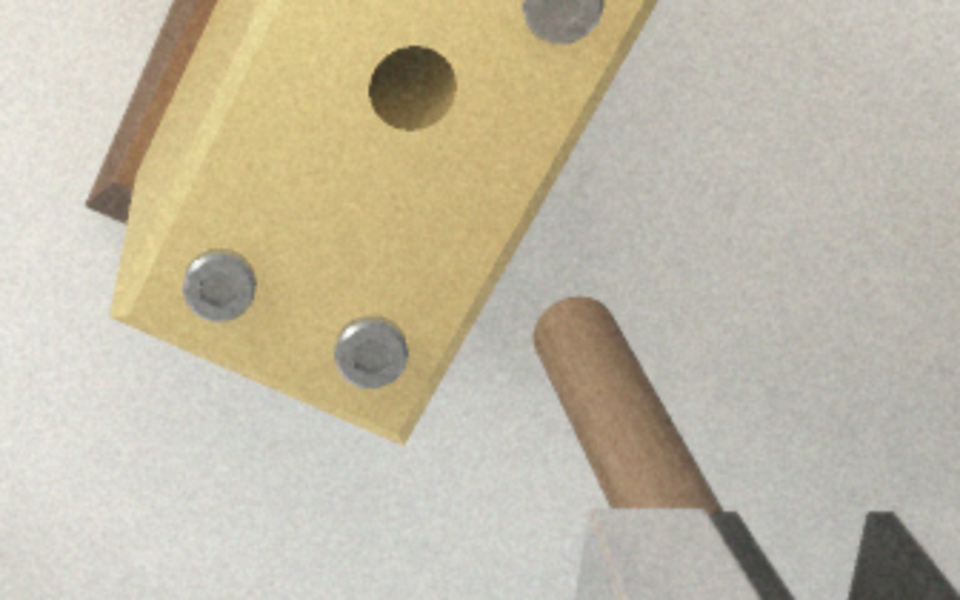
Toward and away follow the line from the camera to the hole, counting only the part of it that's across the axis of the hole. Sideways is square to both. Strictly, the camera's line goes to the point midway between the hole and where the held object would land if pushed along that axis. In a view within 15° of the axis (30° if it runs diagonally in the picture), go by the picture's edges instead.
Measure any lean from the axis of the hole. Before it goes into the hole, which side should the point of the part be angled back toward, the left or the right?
It should be angled back toward the right.

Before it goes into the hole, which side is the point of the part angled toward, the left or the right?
It's angled toward the left.

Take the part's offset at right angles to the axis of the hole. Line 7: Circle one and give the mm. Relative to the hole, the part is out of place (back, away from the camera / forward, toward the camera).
Back, away from the camera, 16.6 mm

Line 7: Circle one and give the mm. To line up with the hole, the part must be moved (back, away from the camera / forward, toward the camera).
Forward, toward the camera, 16.6 mm

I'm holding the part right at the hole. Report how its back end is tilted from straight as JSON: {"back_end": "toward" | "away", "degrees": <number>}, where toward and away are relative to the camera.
{"back_end": "away", "degrees": 4}

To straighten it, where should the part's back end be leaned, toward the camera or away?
It should be leaned toward the camera.

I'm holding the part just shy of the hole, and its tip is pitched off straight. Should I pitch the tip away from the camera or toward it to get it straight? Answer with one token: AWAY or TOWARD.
AWAY

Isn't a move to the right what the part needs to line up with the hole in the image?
No
